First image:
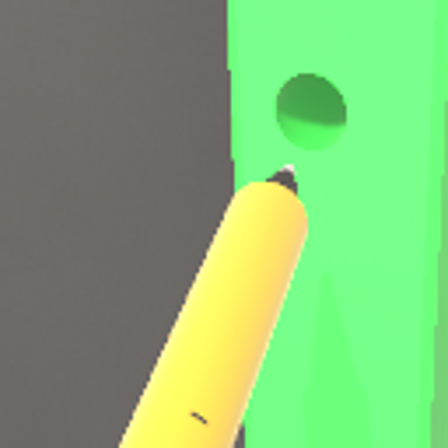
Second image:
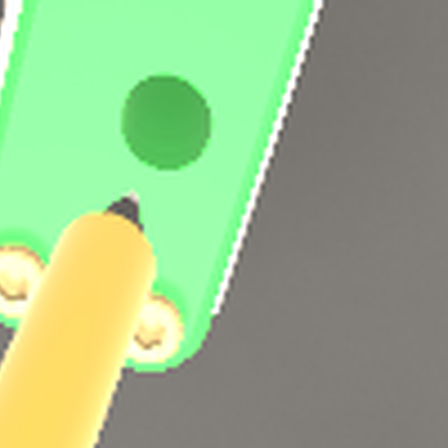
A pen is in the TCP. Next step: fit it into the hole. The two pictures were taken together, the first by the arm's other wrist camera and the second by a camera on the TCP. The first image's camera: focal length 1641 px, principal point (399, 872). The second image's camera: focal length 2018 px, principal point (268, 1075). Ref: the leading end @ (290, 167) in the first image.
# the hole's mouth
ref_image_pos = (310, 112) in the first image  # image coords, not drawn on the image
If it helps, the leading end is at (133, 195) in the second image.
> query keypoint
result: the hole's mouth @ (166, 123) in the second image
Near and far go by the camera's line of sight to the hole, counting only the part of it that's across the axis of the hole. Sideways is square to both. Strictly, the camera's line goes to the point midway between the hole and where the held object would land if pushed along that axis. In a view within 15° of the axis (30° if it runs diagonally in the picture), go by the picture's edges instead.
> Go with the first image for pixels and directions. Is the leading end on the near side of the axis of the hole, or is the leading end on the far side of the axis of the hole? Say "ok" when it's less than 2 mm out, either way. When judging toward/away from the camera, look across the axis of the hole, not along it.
ok
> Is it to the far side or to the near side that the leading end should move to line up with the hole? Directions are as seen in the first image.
Far side
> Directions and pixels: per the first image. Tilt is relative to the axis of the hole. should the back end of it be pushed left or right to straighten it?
left
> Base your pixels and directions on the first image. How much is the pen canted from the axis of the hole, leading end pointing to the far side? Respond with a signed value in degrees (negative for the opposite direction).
+2
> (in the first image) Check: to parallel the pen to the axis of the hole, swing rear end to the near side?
No
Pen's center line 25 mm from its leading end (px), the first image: (251, 264)
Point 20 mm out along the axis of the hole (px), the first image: (271, 178)
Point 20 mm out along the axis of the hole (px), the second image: (149, 205)
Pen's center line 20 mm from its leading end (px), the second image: (95, 288)
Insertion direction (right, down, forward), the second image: [0.03, -0.69, 0.72]
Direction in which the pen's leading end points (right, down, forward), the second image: [0.10, -0.68, 0.73]
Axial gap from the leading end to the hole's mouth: 18 mm
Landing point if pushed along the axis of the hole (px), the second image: (149, 122)
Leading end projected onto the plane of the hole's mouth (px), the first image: (323, 109)
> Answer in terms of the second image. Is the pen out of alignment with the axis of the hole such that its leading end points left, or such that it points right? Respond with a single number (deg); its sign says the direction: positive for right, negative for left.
+4
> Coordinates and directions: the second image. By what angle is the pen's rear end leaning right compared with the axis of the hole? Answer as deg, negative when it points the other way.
-4
